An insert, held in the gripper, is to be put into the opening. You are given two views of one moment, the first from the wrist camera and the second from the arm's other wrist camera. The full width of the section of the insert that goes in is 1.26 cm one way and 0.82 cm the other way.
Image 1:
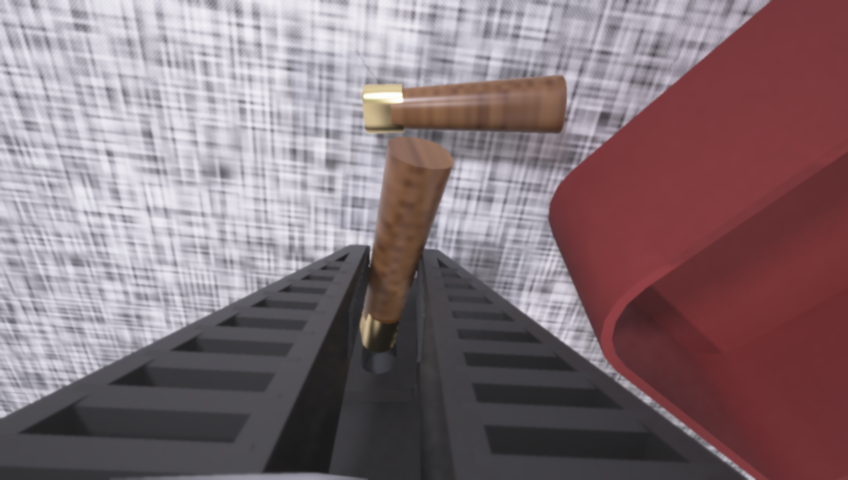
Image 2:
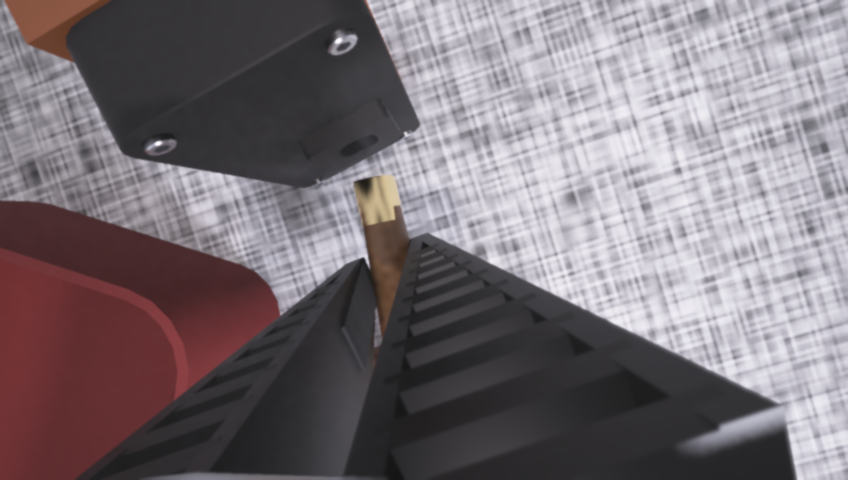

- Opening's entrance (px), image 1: (379, 353)
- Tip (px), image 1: (376, 335)
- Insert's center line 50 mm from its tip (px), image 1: (419, 156)
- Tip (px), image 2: (374, 179)
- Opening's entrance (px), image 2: (359, 146)
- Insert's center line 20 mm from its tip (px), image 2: (392, 263)
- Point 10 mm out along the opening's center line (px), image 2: (378, 184)
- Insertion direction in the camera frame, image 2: [-0.46, -0.89, -0.01]
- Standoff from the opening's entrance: 8.6 mm
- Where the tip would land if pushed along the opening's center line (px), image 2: (356, 145)
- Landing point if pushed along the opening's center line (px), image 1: (379, 358)
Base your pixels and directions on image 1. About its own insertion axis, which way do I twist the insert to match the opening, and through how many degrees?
Clockwise, through 12 degrees.
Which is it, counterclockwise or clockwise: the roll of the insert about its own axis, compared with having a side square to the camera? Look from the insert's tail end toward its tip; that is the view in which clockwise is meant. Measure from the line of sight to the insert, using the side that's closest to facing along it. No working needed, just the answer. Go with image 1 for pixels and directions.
Counterclockwise
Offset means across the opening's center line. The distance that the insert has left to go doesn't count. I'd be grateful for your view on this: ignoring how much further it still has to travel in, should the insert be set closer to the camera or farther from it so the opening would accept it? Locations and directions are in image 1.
farther
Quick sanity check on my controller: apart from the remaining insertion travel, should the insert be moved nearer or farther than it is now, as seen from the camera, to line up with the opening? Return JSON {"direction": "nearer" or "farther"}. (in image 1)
{"direction": "farther"}
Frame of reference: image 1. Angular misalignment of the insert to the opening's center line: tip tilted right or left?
Left
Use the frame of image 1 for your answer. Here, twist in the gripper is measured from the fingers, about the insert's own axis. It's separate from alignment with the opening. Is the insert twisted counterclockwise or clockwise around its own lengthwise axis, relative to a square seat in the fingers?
Counterclockwise
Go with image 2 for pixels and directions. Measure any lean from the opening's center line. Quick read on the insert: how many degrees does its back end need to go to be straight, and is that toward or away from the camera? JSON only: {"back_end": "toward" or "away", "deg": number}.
{"back_end": "toward", "deg": 3}
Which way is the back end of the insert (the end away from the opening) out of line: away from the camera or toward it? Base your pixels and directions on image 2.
Away from the camera
